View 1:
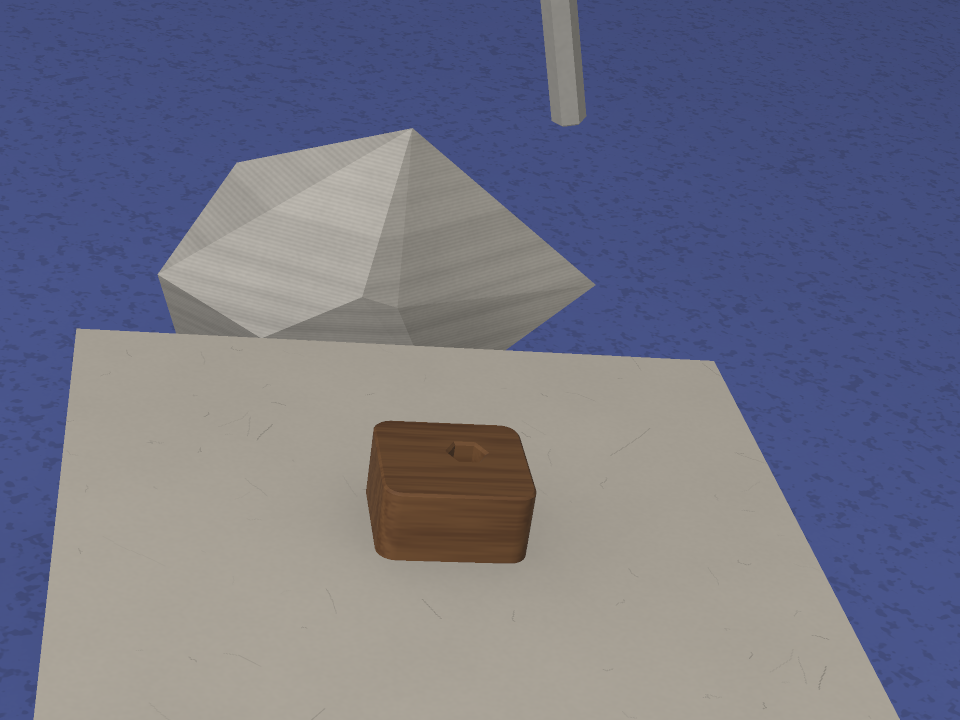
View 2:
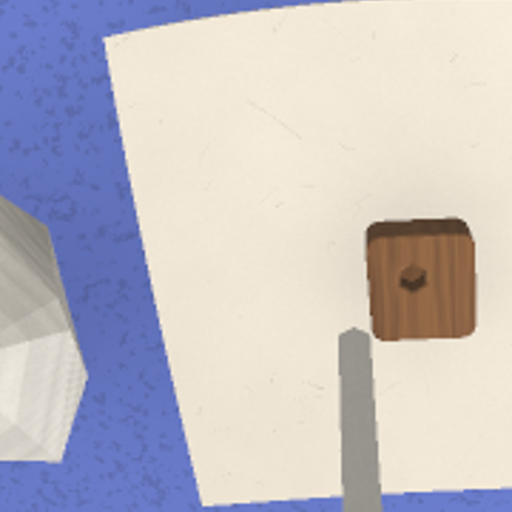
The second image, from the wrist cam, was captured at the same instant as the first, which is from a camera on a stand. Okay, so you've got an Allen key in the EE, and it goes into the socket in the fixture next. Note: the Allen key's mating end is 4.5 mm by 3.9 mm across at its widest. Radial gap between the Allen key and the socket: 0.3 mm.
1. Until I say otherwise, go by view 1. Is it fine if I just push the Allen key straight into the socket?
No. Swing the Allen key's tail end 13 degrees right and 5 degrees away from the camera, pivoting on its tip. Turn it 4 degrees counterclockwise, as seen from its tail end. Move the Allen key 6.5 mm left and 10.4 mm towards the camera. Then slide it straight in.
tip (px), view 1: (569, 120)
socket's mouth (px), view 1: (467, 451)
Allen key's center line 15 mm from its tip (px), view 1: (559, 9)
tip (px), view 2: (354, 340)
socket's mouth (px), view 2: (412, 278)
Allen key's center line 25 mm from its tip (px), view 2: (361, 489)
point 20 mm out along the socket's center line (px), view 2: (418, 322)
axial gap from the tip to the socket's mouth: 45.0 mm
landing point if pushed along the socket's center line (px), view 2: (358, 235)
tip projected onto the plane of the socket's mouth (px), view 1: (519, 421)
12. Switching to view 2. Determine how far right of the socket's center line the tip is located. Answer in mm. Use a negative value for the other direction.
-8.8
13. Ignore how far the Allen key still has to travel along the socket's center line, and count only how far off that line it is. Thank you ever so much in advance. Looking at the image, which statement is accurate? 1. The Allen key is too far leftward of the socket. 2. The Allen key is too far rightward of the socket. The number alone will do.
1
